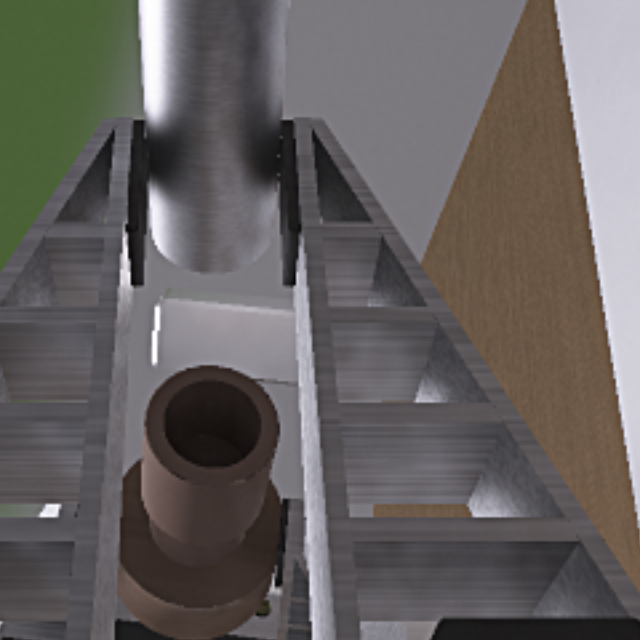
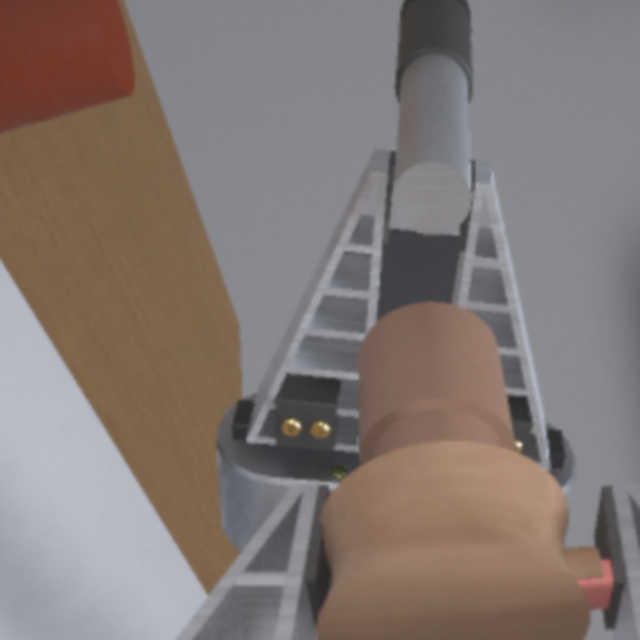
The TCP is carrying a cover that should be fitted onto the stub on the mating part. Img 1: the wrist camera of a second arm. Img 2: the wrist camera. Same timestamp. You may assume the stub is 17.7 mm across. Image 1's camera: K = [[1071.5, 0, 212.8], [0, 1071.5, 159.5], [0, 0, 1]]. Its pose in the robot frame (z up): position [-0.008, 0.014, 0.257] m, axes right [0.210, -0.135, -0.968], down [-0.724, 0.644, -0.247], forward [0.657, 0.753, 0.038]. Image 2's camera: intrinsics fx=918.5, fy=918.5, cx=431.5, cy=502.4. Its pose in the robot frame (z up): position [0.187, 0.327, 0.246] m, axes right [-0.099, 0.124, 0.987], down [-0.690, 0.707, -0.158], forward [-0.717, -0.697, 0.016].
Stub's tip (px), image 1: [212, 225]
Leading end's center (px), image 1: [212, 422]
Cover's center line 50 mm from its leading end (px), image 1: [195, 538]
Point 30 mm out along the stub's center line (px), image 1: [211, 343]
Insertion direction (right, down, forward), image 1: [0.01, -0.69, -0.72]
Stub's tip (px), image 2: [432, 199]
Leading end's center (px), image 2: [428, 359]
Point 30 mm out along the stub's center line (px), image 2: [430, 276]
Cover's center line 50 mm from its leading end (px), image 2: [449, 582]
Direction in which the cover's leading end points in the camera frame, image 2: [-0.06, -0.74, 0.67]
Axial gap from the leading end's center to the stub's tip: 59 mm
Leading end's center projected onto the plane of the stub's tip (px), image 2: [431, 191]
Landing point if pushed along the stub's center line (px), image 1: [214, 214]
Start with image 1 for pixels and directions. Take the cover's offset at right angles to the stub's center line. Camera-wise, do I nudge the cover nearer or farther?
nearer
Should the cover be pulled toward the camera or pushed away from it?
pulled
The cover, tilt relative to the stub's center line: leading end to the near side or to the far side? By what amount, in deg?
0°
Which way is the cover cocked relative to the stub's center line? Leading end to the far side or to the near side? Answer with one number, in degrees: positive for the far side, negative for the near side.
0
